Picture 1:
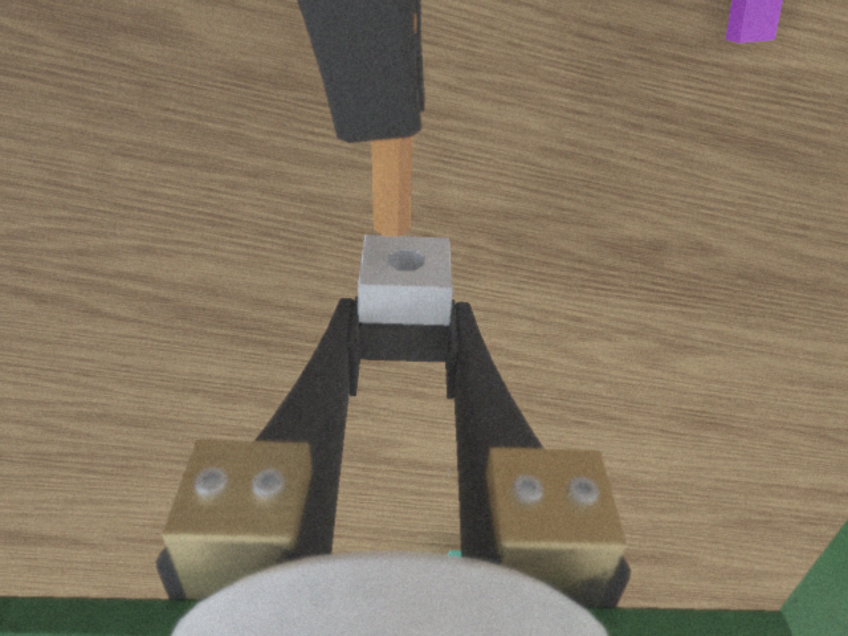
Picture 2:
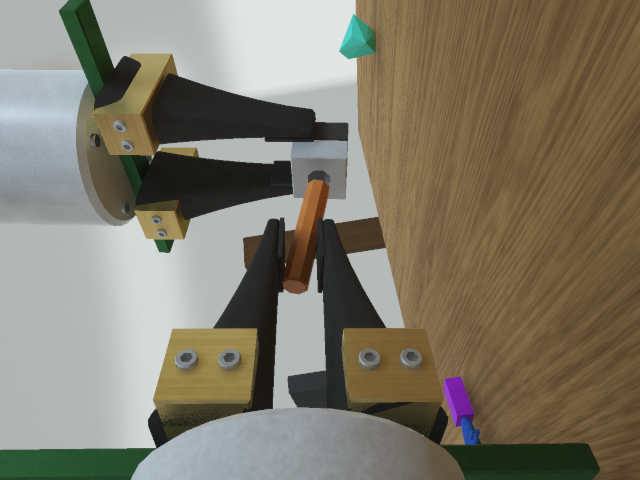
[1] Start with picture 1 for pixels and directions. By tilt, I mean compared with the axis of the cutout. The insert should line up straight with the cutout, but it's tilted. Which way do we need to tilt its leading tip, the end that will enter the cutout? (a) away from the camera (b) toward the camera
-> b
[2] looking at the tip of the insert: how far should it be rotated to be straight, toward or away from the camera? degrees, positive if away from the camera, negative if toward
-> -5°
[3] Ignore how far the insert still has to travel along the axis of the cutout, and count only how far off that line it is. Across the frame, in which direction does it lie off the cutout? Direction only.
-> left
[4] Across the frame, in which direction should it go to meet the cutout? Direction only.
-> right
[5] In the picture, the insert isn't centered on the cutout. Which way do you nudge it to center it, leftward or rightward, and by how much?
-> Rightward, 3.4 mm
